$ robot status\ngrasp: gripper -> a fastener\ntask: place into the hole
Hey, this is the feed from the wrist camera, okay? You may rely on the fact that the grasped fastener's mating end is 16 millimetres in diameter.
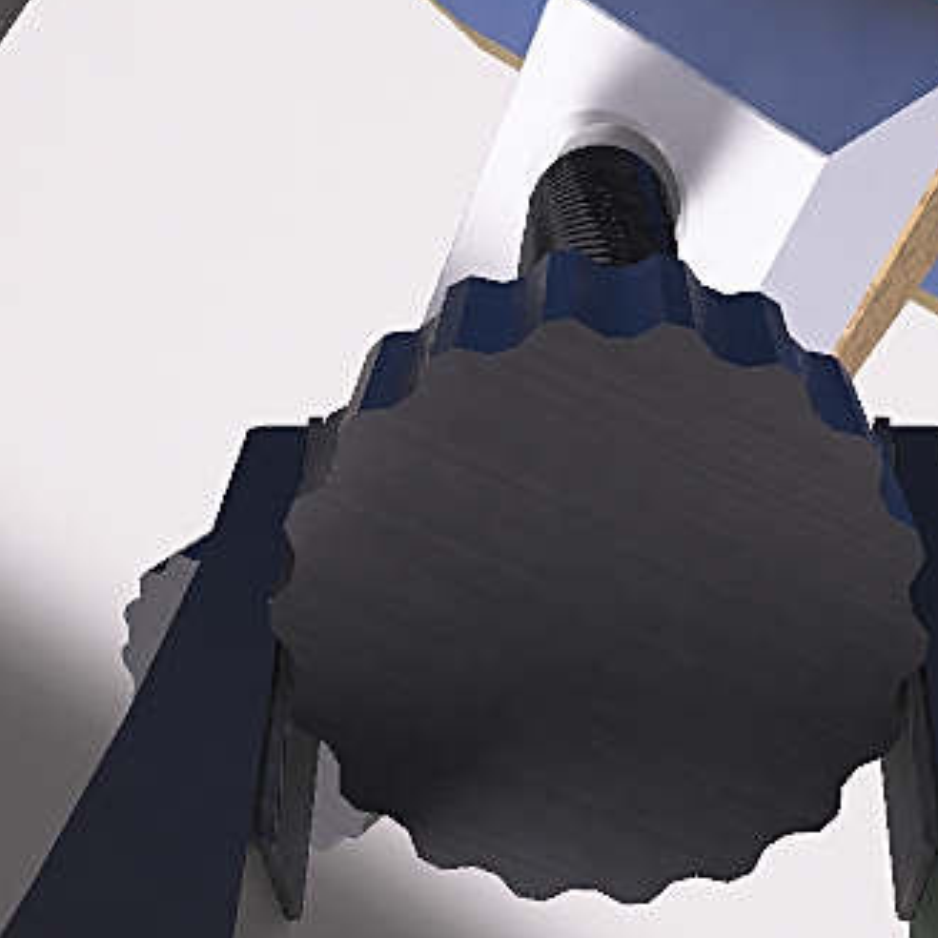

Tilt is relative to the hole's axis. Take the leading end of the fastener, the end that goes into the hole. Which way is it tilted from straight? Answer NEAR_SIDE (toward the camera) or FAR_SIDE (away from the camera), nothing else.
FAR_SIDE

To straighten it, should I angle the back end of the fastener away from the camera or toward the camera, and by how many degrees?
Away from the camera, 27 degrees

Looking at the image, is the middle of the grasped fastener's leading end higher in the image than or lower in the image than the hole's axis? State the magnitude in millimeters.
Lower, 0.8 mm

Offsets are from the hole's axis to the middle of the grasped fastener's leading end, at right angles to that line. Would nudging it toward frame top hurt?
No

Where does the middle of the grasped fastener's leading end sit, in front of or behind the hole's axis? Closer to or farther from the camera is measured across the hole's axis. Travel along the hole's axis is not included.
In front

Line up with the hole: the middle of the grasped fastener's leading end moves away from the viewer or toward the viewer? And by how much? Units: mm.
Away, 1.1 mm

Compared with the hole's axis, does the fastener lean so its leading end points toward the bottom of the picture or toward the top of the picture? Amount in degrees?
Up, 12°
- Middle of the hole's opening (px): (605,201)
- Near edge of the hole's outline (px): (661,170)
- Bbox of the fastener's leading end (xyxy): [533, 147, 665, 276]
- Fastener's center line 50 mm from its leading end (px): (599,362)
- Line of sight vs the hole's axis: 34°
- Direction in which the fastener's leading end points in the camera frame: [0.00, -0.38, 0.93]
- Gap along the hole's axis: 3.7 mm
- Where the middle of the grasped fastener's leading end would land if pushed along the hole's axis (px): (616,203)
